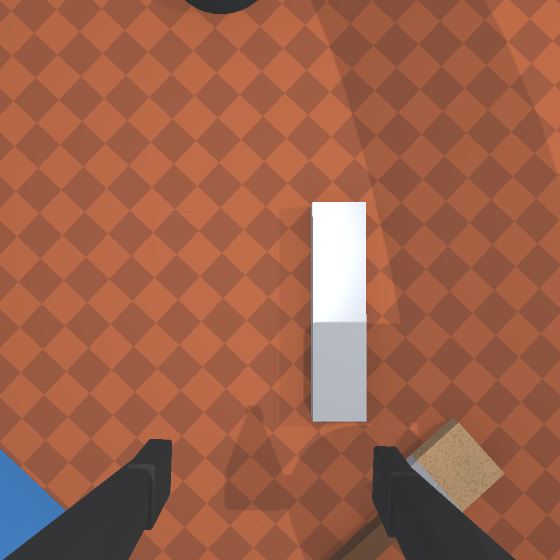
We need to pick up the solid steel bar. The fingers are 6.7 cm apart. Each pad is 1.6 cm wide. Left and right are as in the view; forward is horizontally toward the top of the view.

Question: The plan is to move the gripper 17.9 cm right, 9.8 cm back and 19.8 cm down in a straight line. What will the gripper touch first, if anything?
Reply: The paintbrush
